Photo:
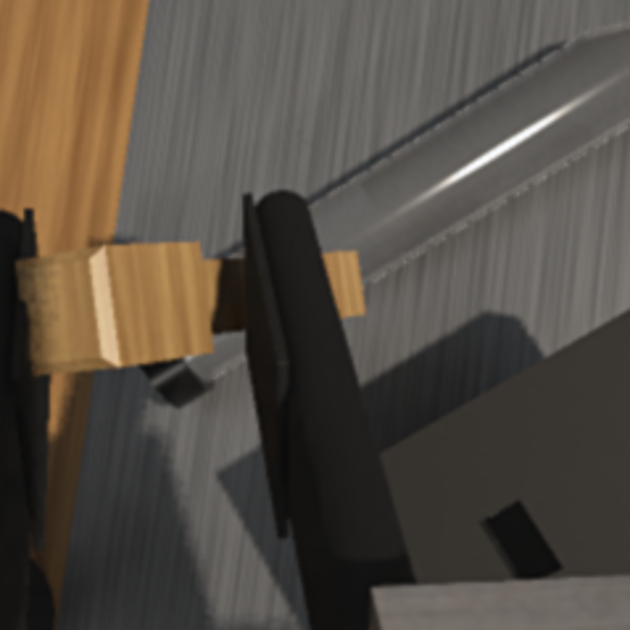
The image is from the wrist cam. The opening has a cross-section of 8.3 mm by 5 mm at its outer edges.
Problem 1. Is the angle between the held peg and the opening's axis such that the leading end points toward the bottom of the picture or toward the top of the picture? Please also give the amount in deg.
up, 9°
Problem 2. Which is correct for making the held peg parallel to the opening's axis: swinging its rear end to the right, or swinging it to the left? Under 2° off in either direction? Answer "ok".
right
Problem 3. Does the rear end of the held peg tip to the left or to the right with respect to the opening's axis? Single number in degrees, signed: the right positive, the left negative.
-18
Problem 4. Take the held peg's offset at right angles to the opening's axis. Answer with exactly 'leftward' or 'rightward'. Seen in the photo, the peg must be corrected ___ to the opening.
rightward
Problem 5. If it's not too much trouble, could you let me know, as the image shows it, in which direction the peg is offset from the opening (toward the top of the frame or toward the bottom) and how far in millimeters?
Toward the top of the frame, 29.3 mm
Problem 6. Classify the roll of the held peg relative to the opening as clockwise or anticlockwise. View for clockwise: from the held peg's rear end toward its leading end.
clockwise
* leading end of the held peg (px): (345, 284)
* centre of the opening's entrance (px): (520, 544)
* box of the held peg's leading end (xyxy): [325, 250, 365, 317]
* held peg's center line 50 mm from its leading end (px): (71, 311)
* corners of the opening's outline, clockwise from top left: (479, 522), (518, 500), (562, 567), (521, 589)
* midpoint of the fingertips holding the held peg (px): (142, 282)
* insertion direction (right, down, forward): [0.39, 0.17, 0.90]
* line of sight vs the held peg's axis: 28°
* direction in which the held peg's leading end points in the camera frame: [0.65, -0.02, 0.76]
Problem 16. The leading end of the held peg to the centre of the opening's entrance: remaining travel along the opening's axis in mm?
Unclear from nearly end-on: probably 0 to 10 mm. A look from the side would help.
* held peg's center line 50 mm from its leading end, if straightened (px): (231, 201)
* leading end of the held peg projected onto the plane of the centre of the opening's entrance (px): (356, 292)
